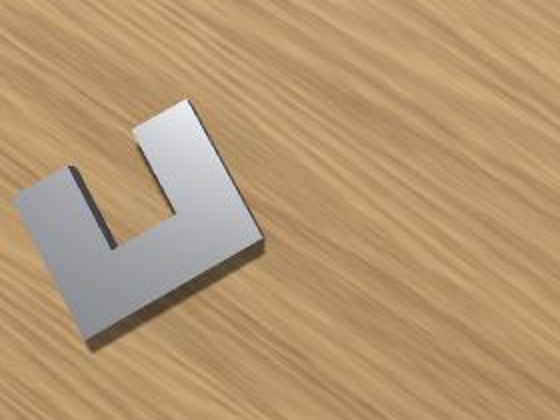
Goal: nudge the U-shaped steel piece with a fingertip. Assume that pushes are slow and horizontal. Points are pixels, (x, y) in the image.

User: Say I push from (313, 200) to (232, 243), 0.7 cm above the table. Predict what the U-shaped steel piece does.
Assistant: It slides, and turns clockwise by about 10° (seen from above).
